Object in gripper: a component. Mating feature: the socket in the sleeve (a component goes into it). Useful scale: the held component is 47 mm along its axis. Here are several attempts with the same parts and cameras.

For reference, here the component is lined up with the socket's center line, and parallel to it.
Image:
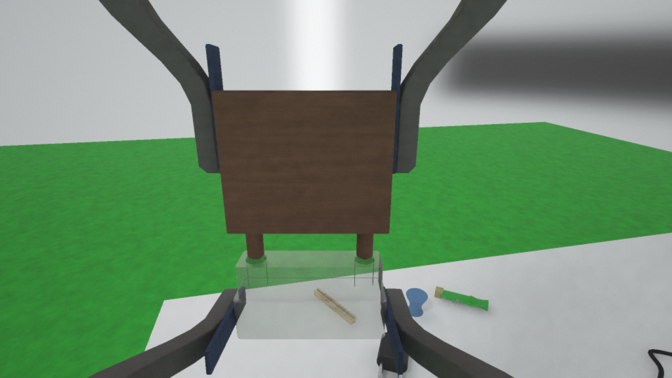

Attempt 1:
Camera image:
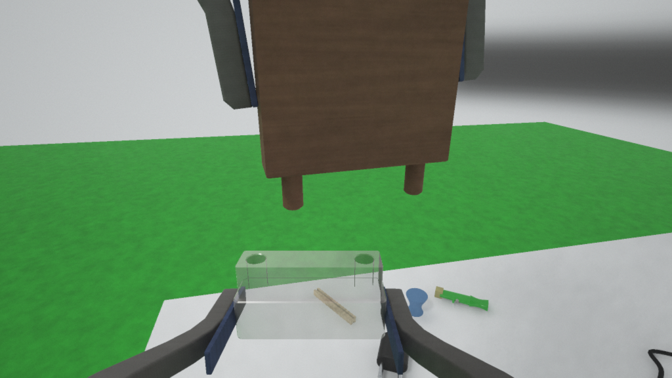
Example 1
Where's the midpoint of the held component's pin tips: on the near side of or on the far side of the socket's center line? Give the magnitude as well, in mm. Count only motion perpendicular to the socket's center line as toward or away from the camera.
8.5 mm to the near side
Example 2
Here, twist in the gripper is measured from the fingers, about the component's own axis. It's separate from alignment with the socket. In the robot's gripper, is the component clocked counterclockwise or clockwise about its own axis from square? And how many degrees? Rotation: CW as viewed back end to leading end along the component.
3° counterclockwise
